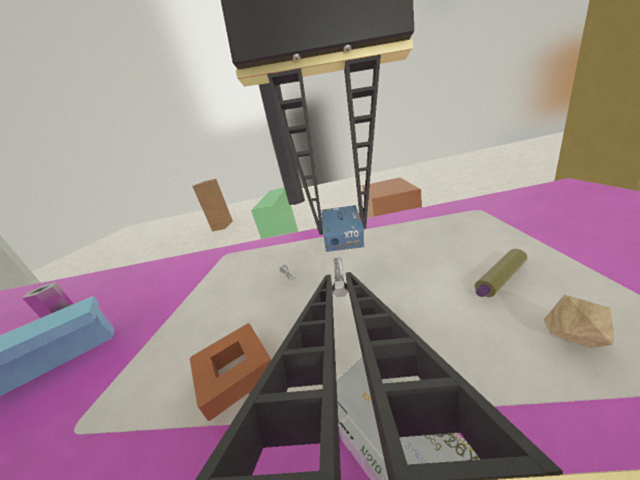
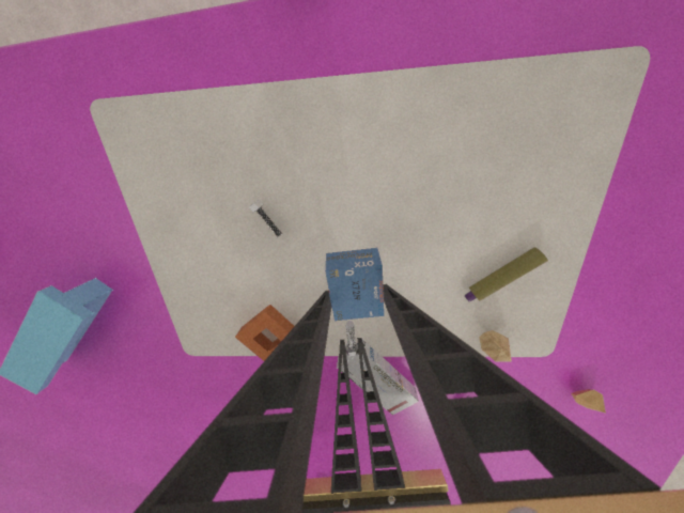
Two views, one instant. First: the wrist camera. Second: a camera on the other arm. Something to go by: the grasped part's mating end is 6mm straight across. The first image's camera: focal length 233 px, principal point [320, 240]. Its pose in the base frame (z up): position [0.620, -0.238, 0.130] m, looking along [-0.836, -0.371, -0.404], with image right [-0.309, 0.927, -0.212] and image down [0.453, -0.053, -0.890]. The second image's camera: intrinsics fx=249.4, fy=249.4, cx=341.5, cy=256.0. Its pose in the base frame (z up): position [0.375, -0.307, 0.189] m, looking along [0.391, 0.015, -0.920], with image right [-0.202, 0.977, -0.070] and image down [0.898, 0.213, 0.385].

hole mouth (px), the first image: [334, 242]
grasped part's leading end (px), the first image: [337, 259]
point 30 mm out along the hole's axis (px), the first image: [338, 268]
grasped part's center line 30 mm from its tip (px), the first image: [340, 291]
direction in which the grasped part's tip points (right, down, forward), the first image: [0.01, -0.60, 0.80]
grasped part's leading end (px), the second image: [349, 323]
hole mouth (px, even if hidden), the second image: [347, 313]
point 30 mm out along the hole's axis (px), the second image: [351, 343]
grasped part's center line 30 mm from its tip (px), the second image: [352, 350]
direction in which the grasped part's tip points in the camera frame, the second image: [-0.08, -0.82, -0.56]
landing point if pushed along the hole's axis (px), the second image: [347, 308]
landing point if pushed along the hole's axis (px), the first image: [335, 246]
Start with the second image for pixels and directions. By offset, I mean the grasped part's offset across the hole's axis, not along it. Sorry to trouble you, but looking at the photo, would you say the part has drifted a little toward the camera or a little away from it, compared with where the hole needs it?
away
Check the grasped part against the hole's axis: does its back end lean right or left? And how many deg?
left, 2°
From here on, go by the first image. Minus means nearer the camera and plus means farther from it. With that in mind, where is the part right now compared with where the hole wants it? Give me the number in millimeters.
+4.5 mm
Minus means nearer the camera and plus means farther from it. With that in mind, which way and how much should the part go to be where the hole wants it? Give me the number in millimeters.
-4.5 mm
